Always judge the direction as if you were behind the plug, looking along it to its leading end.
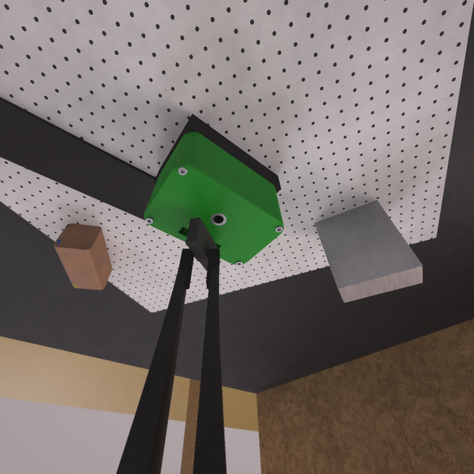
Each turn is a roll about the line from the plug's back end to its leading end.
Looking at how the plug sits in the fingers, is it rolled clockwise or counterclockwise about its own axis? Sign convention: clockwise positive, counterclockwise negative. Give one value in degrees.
-18

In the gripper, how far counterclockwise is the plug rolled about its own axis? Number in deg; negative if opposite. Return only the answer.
18
